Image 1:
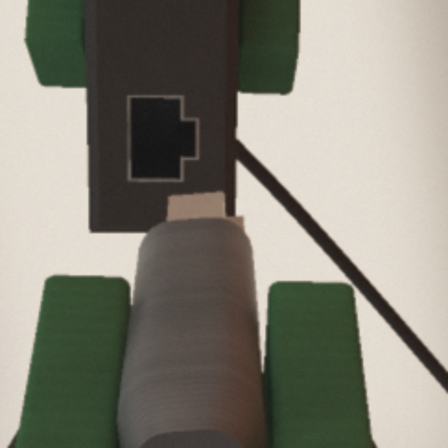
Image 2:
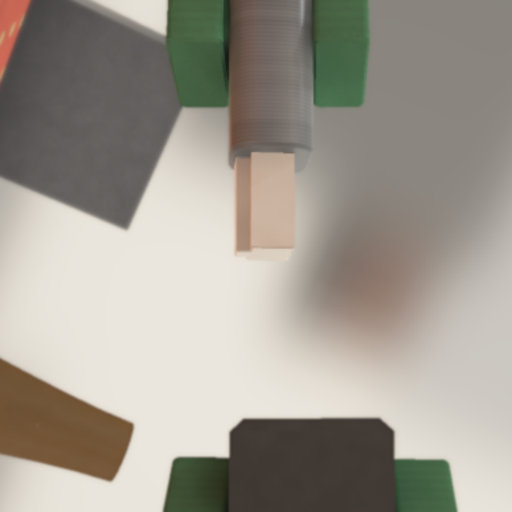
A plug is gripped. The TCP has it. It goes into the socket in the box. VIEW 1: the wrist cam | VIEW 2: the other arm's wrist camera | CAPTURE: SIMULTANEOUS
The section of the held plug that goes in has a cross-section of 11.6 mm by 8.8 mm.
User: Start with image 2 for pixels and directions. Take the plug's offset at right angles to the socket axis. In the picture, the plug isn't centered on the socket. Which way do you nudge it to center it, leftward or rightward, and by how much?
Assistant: Rightward, 6.6 mm
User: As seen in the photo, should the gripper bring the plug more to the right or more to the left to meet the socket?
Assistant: It should bring it more to the right.
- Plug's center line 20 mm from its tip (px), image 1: [198, 308]
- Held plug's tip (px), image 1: [200, 237]
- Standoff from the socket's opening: 26.0 mm
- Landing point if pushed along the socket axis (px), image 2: [270, 421]
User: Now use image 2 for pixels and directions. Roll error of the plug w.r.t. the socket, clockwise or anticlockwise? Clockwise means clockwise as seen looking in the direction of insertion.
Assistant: Anticlockwise
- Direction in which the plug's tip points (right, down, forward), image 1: [0.01, -0.31, 0.95]
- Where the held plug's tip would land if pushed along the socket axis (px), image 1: [202, 164]
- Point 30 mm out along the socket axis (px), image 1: [145, 221]
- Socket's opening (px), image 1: [155, 138]
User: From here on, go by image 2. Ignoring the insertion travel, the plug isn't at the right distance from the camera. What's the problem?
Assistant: It's too far from the camera.
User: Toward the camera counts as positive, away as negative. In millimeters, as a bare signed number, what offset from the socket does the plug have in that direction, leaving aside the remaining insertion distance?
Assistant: -3.7
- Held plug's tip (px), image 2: [270, 255]
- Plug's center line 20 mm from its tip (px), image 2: [269, 130]
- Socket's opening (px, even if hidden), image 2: [313, 420]
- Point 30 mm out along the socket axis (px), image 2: [312, 225]
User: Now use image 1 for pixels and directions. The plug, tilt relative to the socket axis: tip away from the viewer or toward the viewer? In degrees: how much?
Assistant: 0.0 degrees
